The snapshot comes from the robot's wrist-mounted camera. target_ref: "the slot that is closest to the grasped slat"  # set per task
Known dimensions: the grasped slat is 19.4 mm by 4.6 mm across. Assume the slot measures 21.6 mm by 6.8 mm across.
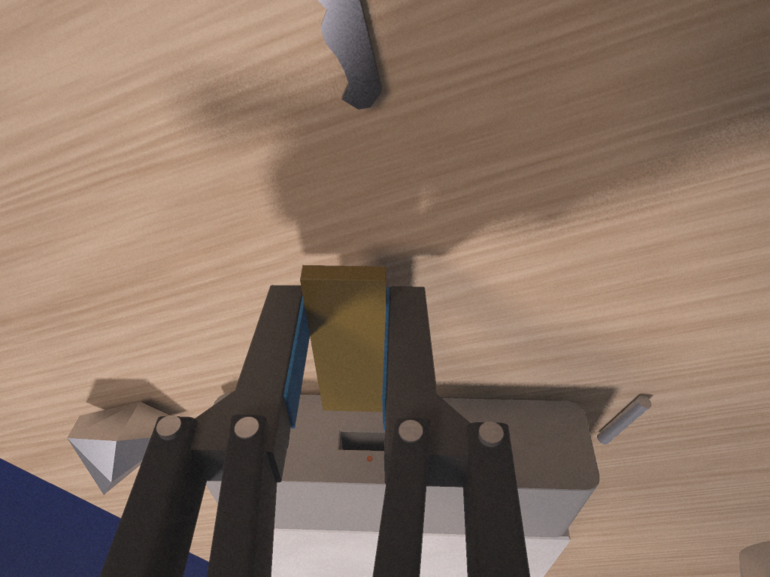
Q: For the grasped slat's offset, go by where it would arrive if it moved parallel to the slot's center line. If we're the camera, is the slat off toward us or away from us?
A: toward us

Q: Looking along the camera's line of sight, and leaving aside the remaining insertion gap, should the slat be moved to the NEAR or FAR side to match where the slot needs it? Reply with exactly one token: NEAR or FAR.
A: FAR

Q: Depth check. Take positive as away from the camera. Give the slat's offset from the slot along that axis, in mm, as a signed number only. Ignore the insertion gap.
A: -2.1

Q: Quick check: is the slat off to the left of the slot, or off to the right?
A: It's off to the left.

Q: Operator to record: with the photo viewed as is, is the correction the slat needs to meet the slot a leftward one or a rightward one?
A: Rightward
